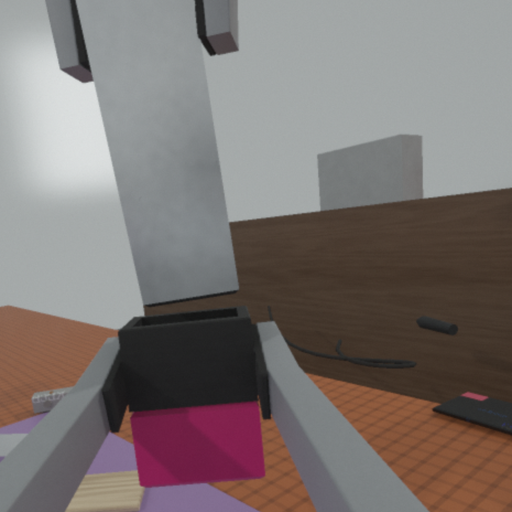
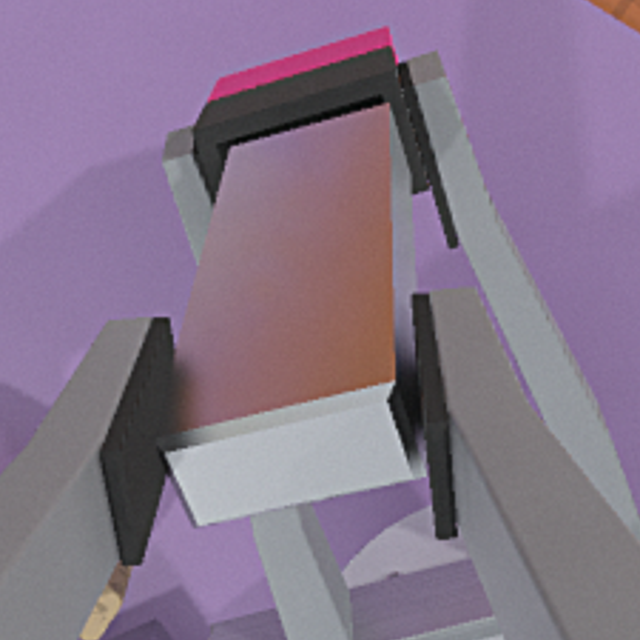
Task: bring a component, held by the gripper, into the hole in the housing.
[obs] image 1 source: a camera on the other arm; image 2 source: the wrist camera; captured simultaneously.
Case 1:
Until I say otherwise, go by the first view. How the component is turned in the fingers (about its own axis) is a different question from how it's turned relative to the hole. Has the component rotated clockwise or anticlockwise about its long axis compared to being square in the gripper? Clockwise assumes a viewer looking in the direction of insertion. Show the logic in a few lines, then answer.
Across its leading end, its midline runs from (151, 302) to (234, 289)
Square in the fingers, that would run from (153, 300) to (233, 291)
So it's rolled about 11° anticlockwise
Answer: anticlockwise
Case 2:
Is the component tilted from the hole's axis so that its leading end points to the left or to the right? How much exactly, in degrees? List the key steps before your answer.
Leading end at (192, 295)
50 mm back along its center line: (155, 96)
If it were straight, that would be at (170, 100)
The difference has a component of 14.2 px to the left
At about 4.05 px/mm, that's 14.2 / 4.05 = 3.5 mm
Its tail end leans asin(3.5 / 50) = 4° that way, so its leading end points to the right
Answer: right, 4 deg
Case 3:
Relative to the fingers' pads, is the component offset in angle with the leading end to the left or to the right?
right
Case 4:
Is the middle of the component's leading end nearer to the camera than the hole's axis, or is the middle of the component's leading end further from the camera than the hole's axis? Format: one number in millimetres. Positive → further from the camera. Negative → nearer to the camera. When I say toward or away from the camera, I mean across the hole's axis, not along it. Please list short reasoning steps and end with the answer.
The first view: leading end at (192, 295), hole at (186, 317)
The second view: leading end at (321, 157), hole at (311, 161)
Let g be the gap along the axis, d the offset away from the first view's camera, and s the offset to the right in the first view
s ≈ 2.3 mm
In the first view it looks 5.5 mm out along the axis: 0.99 g + 0.16 d = 5.5
In the second view it looks -0.8 mm out along the axis: 0.26 g - 0.84 d - 0.48 s = -0.8
Solving: g = 5.3 mm, d = 1.3 mm
Answer: 1.3
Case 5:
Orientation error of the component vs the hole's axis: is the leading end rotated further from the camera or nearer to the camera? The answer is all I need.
further
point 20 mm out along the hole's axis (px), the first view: (177, 242)
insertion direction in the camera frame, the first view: [0.11, 0.98, 0.17]
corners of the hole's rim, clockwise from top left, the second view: (215, 144), (381, 93), (406, 178), (244, 226)
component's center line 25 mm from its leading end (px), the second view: (313, 230)
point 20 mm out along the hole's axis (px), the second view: (307, 197)
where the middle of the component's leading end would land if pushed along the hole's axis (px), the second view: (322, 148)
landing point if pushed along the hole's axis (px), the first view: (195, 315)
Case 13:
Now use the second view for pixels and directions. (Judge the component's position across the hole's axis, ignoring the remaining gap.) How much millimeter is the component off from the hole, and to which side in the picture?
1.7 mm to the right
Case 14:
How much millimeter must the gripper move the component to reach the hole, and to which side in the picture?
1.7 mm to the left
